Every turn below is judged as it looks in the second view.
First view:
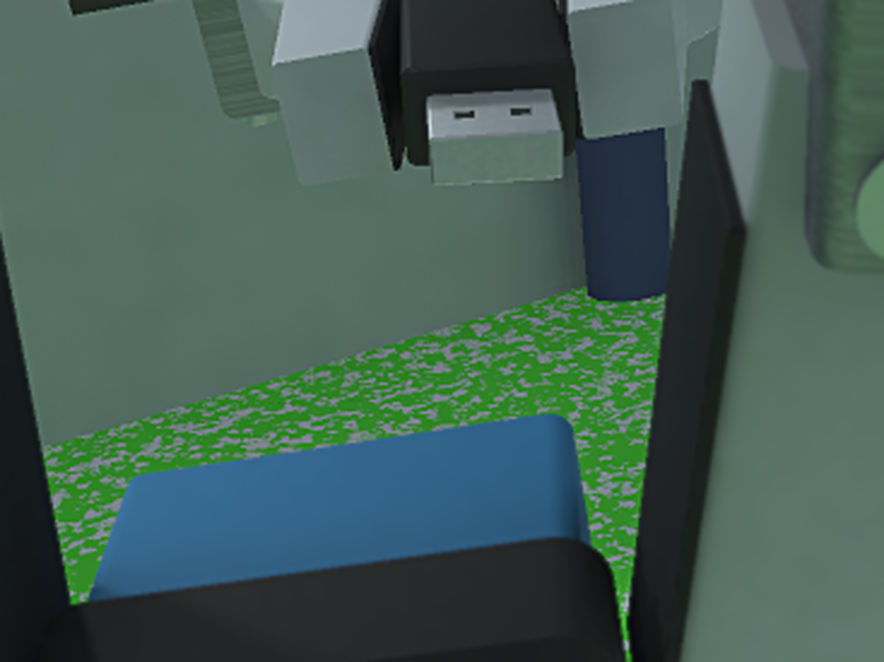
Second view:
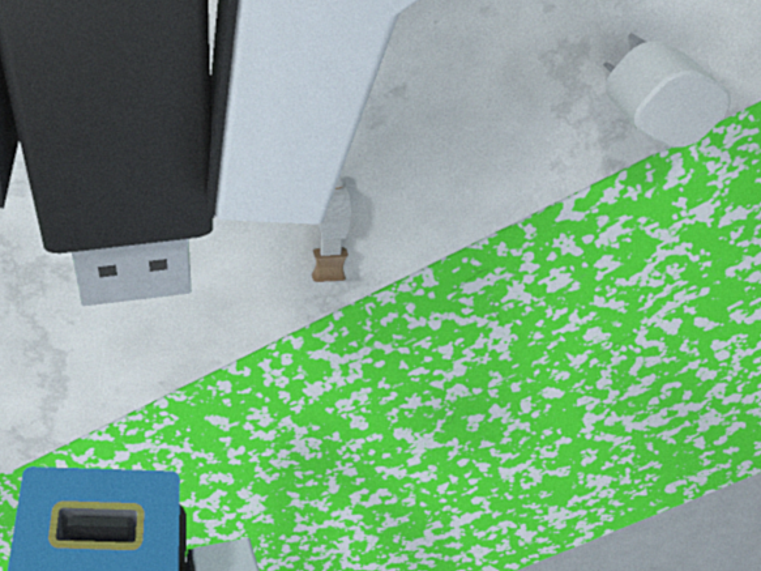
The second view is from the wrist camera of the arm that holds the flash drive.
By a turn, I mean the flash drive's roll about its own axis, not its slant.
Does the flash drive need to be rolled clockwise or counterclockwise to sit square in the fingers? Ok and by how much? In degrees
clockwise, 7.8°
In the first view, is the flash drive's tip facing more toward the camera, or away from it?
toward
